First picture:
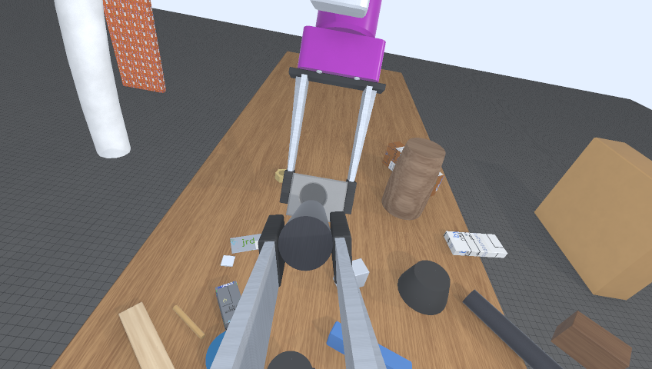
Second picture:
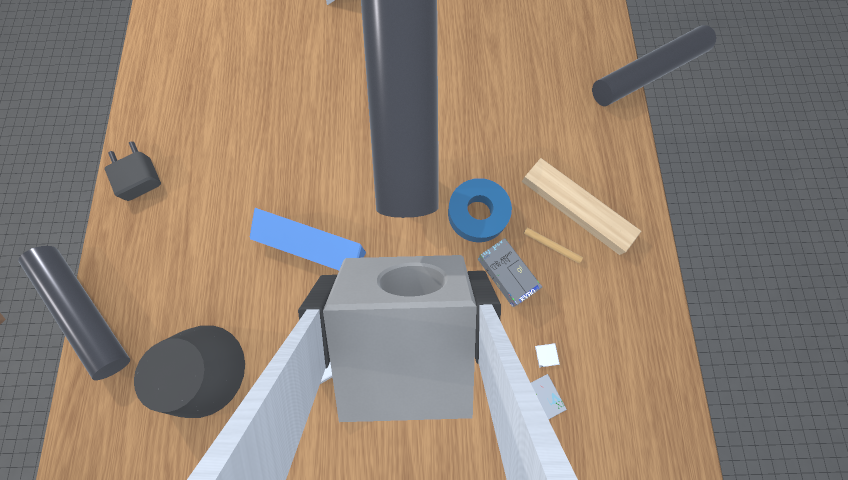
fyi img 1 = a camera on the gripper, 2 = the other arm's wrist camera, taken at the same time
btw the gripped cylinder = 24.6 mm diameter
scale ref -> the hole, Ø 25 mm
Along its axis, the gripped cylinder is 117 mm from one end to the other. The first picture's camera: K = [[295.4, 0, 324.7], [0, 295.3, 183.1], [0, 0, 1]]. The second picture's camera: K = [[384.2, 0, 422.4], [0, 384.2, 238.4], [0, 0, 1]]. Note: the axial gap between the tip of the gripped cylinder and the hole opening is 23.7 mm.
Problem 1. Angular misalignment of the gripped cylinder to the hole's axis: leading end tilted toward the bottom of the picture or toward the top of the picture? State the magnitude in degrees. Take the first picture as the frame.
0°

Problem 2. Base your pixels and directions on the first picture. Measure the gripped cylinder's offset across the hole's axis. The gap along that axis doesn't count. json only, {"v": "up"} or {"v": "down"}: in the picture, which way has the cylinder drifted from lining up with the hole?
{"v": "down"}
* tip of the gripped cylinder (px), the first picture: (311,214)
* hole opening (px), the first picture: (312,196)
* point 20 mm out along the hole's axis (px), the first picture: (312,197)
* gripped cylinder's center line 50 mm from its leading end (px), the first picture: (309,222)
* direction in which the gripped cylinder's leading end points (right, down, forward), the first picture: [-0.03, 0.00, 1.00]
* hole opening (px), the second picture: (412,278)
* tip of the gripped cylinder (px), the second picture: (407,207)
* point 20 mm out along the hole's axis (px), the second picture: (410,229)
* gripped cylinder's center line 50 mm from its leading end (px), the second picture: (401,67)
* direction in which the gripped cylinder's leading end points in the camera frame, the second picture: [0.02, 0.92, 0.38]
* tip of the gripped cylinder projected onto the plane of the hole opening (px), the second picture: (409,261)
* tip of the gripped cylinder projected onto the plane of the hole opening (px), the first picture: (311,211)

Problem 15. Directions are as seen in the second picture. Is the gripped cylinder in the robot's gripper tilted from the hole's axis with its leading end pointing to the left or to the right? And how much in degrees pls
0°

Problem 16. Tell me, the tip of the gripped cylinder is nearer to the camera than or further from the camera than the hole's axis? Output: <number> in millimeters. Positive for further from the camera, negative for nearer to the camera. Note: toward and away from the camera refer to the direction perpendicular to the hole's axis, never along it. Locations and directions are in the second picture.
14
